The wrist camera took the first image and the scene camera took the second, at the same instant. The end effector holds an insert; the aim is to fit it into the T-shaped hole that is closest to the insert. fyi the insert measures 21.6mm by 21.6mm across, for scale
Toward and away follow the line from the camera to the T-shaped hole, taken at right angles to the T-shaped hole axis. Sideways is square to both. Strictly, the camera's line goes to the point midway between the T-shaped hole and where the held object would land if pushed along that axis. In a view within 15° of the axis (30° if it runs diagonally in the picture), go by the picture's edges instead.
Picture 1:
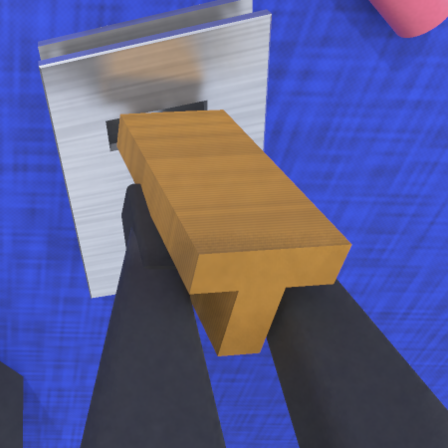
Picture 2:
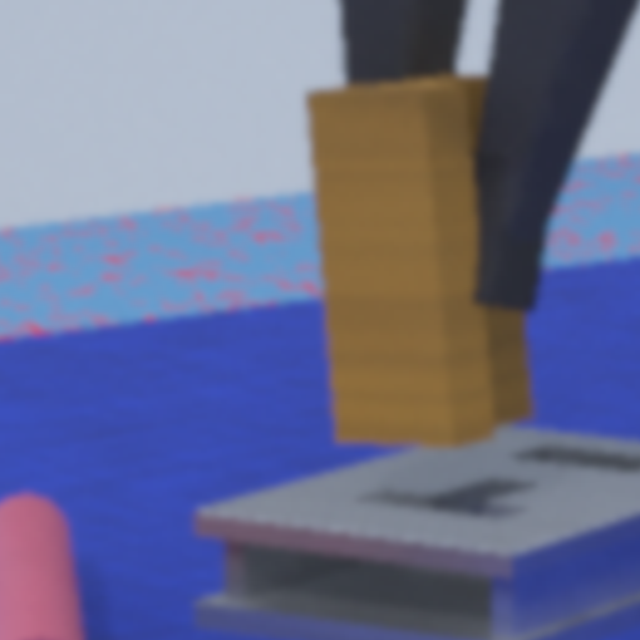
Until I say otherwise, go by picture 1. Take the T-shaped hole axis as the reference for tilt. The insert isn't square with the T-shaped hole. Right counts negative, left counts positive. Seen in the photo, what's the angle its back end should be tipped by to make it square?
6.0°
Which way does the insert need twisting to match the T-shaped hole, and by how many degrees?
Counterclockwise, 12.9°
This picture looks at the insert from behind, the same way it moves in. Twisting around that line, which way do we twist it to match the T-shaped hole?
Counterclockwise.
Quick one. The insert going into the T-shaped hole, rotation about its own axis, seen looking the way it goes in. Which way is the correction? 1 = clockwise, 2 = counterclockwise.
2
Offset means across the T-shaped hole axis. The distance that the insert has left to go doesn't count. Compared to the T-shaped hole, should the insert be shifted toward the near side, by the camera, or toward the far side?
Toward the far side, 4.2 mm.
